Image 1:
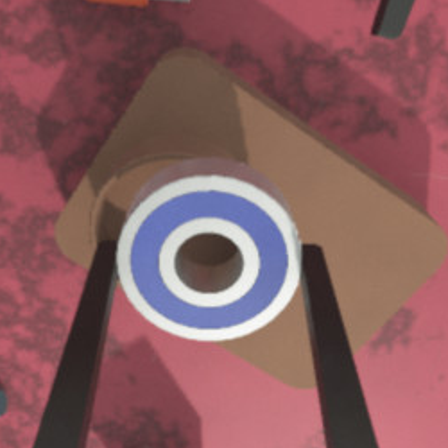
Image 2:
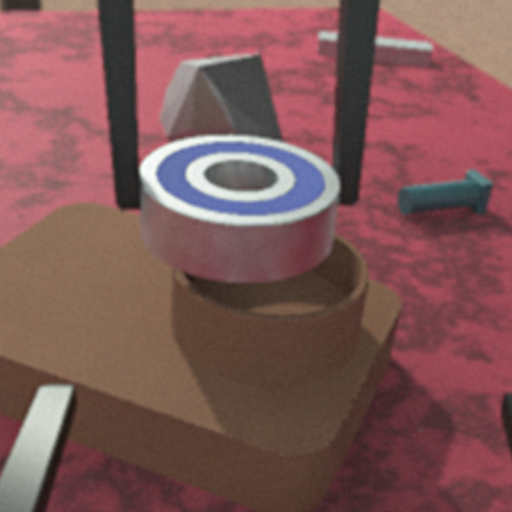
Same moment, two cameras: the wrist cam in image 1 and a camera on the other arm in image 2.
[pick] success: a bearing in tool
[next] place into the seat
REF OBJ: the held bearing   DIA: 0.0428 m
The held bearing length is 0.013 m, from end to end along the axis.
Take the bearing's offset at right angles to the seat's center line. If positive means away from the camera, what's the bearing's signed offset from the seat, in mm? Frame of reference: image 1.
-6 mm
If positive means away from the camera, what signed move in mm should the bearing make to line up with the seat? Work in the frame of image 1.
+6 mm
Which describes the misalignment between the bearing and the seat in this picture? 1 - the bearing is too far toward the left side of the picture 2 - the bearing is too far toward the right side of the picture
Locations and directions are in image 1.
2
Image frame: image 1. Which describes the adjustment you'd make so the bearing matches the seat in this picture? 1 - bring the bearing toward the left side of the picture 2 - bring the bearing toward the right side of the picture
1
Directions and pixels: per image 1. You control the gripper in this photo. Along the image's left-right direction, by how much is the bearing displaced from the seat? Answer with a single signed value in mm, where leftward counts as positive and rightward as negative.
-9 mm
